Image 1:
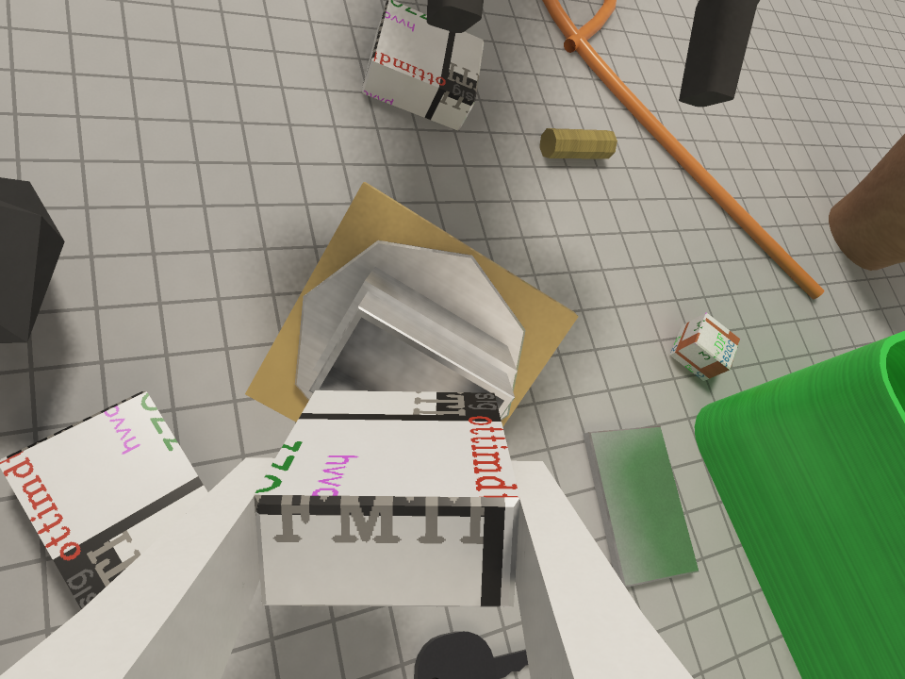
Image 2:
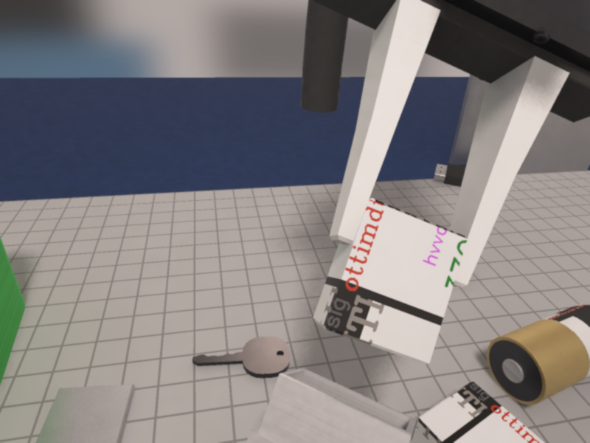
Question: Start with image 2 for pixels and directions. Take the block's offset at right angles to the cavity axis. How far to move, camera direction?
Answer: 1.4 mm toward the camera.

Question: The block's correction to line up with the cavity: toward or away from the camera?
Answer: Toward
